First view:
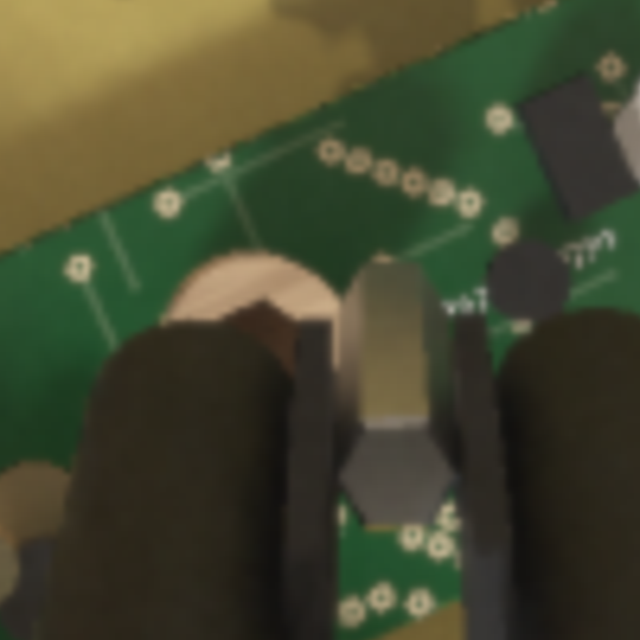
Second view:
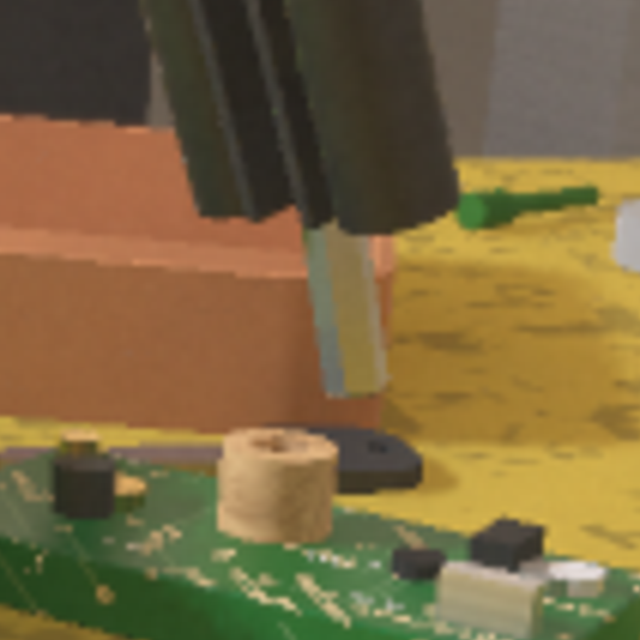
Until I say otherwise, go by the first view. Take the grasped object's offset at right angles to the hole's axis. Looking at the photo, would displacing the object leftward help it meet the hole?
Yes
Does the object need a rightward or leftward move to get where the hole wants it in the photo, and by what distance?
Leftward, 7.8 mm
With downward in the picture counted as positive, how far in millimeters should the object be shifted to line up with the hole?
+3.2 mm
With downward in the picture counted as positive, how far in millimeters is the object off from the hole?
-3.2 mm
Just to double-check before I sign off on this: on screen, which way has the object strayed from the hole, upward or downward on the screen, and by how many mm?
Upward, 3.2 mm
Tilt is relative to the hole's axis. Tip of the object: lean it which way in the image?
Left
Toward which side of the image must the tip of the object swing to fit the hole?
Left
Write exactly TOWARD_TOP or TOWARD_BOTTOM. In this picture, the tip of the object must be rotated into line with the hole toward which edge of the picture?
TOWARD_BOTTOM
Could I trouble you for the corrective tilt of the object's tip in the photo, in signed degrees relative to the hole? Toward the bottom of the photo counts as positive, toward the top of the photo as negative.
+12°
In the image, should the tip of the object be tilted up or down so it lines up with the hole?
down
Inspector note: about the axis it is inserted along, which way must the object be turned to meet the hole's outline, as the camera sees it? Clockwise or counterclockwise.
counterclockwise
